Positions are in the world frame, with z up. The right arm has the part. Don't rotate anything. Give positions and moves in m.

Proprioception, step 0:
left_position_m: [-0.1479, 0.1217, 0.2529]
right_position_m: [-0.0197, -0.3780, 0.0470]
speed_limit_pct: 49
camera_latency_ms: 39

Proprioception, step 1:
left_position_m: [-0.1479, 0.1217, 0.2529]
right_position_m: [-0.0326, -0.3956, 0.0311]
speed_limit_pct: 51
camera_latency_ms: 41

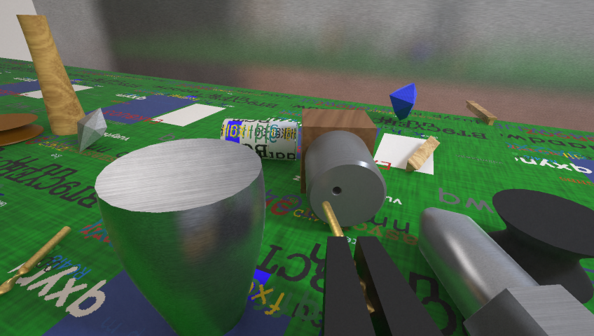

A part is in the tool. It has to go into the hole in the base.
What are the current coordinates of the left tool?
[-0.1479, 0.1217, 0.2529]
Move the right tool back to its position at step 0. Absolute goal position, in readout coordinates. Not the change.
[-0.0197, -0.3780, 0.0470]
